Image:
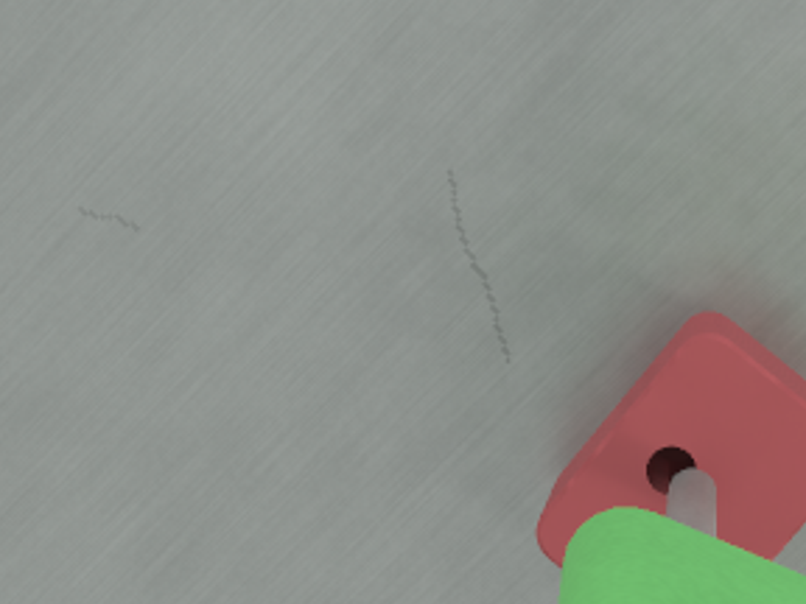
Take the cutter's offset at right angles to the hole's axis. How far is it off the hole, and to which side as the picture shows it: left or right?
3 mm to the right
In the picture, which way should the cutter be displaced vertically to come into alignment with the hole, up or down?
Up
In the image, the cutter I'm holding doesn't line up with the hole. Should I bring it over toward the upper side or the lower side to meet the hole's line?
upper
